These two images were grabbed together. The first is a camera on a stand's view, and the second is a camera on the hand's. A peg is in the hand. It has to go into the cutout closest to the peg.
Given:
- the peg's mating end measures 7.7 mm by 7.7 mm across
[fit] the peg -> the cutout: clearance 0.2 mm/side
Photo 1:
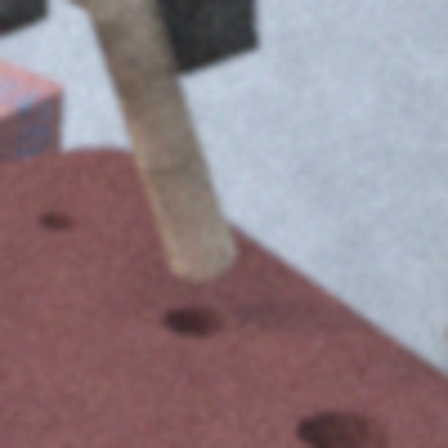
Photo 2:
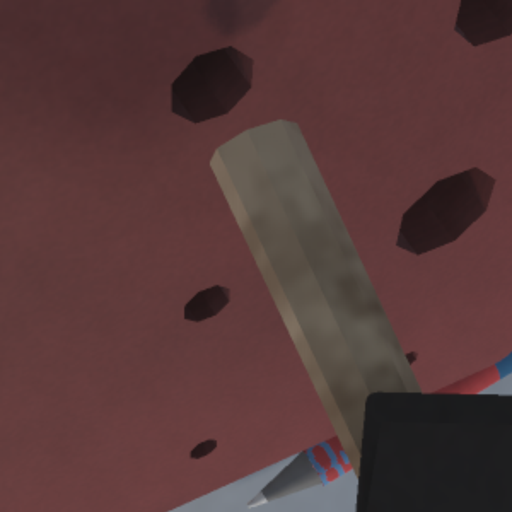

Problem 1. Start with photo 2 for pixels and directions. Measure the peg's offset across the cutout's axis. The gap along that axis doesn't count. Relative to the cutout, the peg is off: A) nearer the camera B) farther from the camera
A
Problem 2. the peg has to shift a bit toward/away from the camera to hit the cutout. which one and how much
away, 1.5 mm
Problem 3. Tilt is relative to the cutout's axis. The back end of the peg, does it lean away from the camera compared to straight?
Yes
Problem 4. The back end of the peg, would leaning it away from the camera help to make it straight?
No
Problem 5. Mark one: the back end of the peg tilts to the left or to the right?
left
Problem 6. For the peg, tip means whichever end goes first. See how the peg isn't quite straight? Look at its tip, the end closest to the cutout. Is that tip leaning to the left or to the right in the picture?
Right
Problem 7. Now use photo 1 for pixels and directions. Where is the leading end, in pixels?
(204, 259)
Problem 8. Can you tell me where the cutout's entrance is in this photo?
(194, 322)
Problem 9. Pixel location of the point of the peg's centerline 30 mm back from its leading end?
(143, 75)
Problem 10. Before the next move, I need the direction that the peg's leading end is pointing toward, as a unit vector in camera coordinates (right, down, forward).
[0.30, 0.78, 0.55]
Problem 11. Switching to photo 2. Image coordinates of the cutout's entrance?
(212, 85)
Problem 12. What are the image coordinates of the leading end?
(253, 143)
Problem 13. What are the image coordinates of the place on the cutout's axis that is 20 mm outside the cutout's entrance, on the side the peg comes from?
(325, 246)
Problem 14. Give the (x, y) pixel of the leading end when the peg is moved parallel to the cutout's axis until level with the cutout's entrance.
(206, 76)
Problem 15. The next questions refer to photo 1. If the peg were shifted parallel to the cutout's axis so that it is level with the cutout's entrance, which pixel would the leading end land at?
(199, 318)
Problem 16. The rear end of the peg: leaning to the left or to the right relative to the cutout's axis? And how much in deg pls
left, 18°
